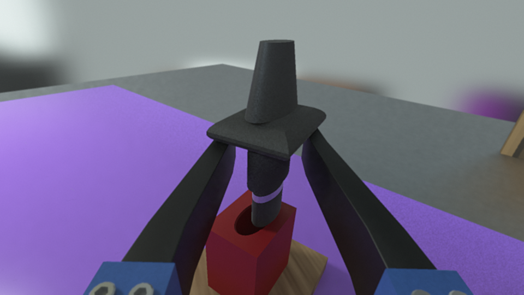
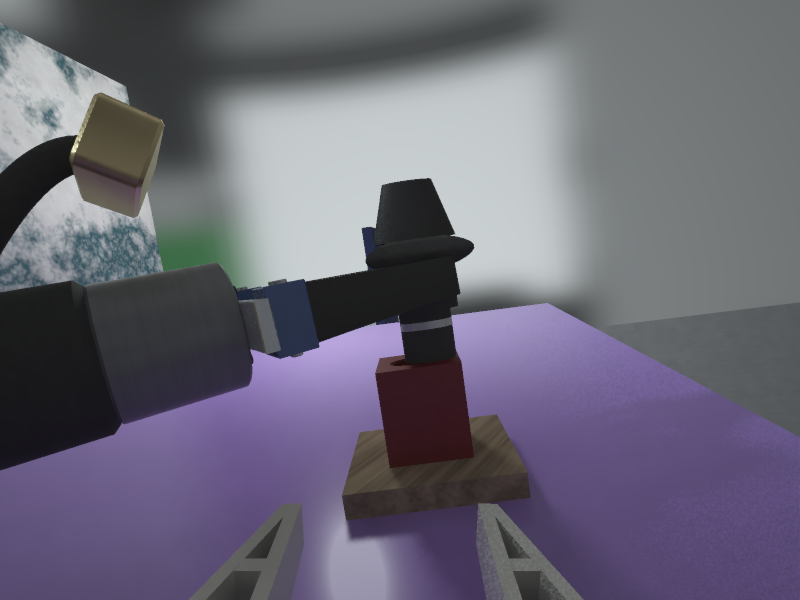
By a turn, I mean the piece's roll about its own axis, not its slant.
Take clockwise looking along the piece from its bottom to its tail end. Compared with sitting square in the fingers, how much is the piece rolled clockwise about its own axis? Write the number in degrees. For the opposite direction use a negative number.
-28
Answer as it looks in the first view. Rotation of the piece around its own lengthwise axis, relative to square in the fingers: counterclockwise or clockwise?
clockwise
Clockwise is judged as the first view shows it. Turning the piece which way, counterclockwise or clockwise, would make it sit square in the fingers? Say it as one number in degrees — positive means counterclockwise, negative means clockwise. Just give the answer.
+28
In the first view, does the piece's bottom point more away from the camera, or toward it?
away
